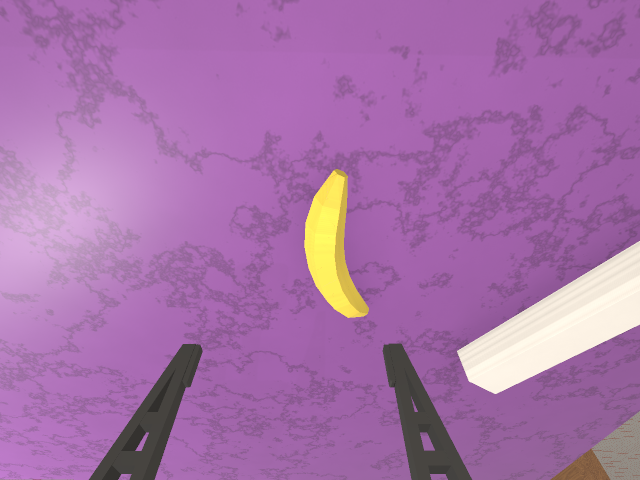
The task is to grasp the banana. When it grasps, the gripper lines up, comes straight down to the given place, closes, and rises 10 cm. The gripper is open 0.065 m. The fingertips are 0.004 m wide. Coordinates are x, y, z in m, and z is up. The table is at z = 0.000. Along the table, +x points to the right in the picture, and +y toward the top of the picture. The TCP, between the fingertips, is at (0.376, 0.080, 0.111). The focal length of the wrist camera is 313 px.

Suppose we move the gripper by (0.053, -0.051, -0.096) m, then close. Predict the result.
A finger hits the banana on the way in.

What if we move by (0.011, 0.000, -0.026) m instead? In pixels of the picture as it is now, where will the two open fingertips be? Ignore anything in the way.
(246, 293) and (398, 293)

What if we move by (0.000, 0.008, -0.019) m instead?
(212, 292) and (377, 292)

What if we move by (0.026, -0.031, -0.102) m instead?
(296, 244) and (392, 244)

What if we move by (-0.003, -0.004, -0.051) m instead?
(228, 262) and (358, 262)

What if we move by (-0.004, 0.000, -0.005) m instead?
(194, 334) and (368, 334)

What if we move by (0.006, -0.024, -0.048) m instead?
(252, 295) and (374, 295)

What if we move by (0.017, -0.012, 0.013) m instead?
(247, 400) and (433, 400)

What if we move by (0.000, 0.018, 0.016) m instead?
(170, 360) and (399, 360)
